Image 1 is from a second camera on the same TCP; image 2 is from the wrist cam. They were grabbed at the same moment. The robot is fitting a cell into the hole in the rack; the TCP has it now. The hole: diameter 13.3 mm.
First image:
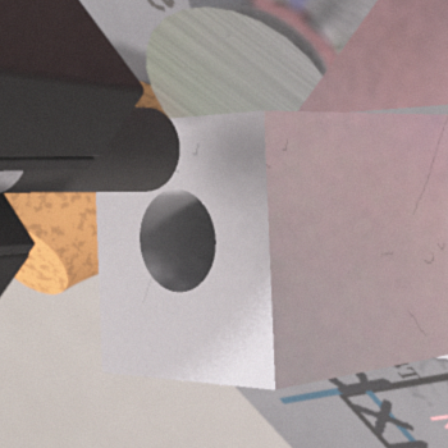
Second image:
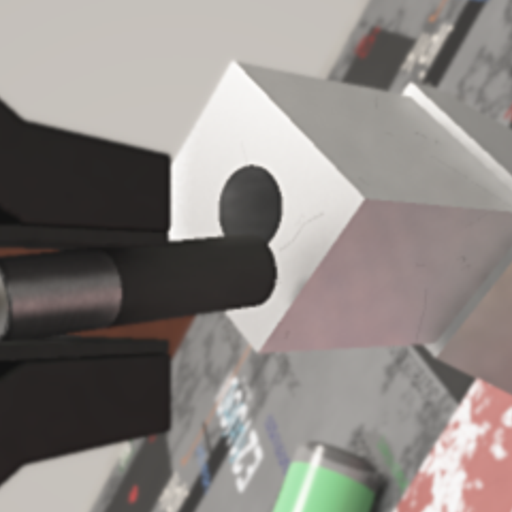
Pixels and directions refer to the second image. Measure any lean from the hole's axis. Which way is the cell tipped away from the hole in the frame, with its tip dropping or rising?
rising
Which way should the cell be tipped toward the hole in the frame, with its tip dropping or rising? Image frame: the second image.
dropping
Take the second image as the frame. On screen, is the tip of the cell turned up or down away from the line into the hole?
up
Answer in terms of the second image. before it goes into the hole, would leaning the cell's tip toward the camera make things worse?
yes
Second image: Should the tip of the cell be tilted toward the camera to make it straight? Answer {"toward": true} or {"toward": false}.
{"toward": false}
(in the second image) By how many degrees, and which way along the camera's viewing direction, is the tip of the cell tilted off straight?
3° toward the camera
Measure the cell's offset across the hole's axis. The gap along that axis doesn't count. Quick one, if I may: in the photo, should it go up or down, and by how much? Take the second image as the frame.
Up, 8.9 mm
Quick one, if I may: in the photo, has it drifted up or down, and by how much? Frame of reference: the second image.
Down, 8.9 mm
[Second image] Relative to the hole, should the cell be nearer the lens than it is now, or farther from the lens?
Farther
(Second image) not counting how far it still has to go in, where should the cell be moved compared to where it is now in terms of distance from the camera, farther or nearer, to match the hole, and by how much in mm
farther, 7.8 mm
